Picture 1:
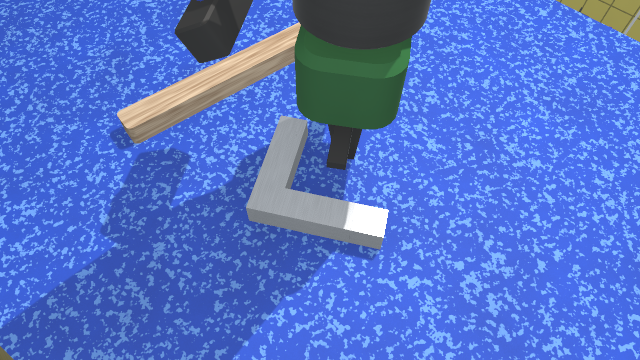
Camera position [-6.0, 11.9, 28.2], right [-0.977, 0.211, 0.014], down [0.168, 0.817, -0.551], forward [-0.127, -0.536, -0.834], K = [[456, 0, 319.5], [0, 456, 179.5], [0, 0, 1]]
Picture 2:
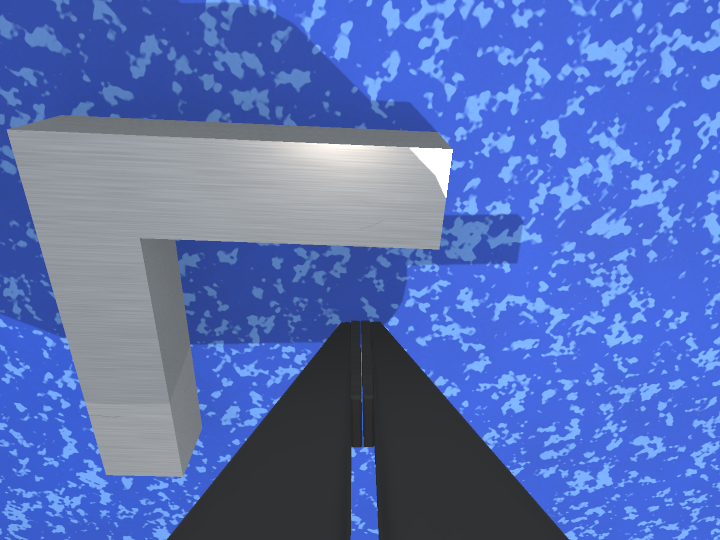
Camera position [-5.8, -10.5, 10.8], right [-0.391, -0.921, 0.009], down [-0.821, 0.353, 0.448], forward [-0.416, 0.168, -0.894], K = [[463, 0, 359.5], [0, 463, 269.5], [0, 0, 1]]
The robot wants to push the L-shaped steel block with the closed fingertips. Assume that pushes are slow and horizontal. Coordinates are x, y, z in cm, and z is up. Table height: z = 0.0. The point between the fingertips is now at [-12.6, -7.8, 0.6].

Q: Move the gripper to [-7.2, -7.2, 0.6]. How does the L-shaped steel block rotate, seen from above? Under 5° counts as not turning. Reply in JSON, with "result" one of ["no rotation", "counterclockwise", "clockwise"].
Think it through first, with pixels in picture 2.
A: The push goes from [361, 342] to [242, 167].
In picture 2, it goes mostly up.
The center of mass is at [190, 266]. Projected to the push's height, it's at [194, 261].
The push's line passes right of the center of mass.
Pushing up, right of the center of mass, turns it counterclockwise.
Answer: {"result": "counterclockwise"}

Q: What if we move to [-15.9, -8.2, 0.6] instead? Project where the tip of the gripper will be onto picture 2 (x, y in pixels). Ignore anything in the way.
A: [417, 423]

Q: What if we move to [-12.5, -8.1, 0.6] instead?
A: [372, 337]
